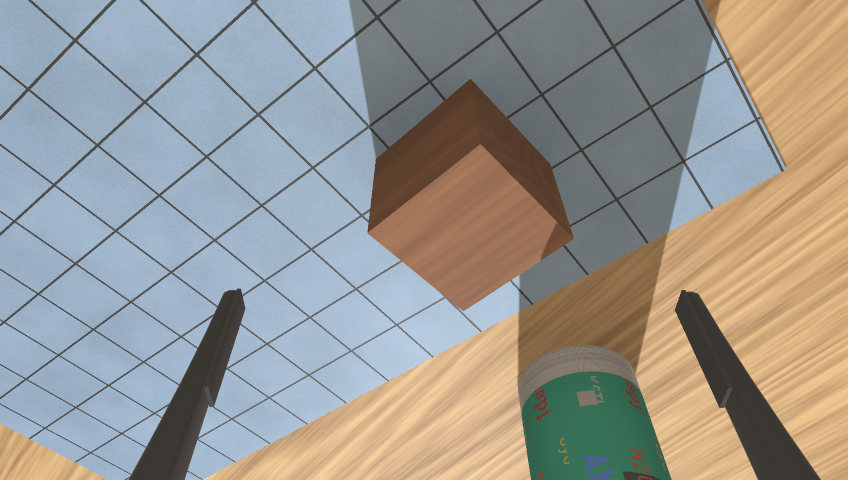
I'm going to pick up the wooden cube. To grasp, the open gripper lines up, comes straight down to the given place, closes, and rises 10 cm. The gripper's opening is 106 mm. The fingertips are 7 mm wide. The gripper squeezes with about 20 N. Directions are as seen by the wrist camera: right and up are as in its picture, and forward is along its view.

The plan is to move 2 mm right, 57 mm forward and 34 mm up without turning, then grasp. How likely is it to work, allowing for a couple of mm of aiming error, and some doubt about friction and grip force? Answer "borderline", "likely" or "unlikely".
likely
